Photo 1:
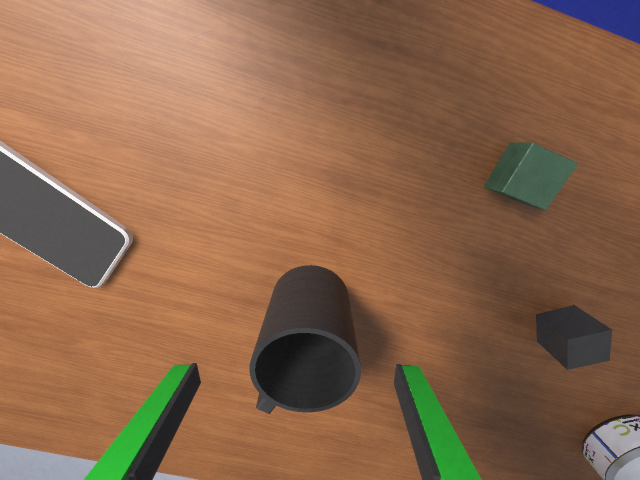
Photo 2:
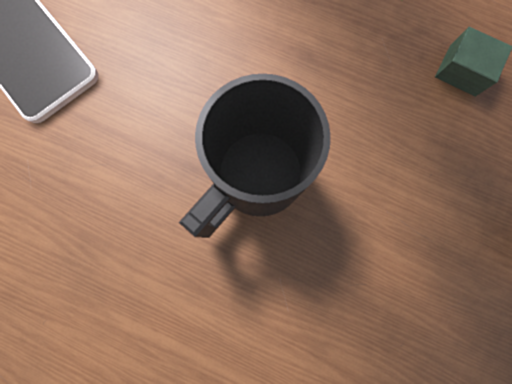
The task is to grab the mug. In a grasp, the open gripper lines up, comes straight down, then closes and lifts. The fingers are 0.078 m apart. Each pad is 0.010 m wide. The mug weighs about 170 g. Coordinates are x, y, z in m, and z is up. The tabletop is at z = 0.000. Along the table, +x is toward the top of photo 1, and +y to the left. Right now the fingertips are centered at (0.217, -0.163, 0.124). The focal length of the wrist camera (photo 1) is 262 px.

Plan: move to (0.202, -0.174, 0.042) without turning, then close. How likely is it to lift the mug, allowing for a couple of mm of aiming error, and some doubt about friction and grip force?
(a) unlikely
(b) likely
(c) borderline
a

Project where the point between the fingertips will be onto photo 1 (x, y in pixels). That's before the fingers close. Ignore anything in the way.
(323, 292)
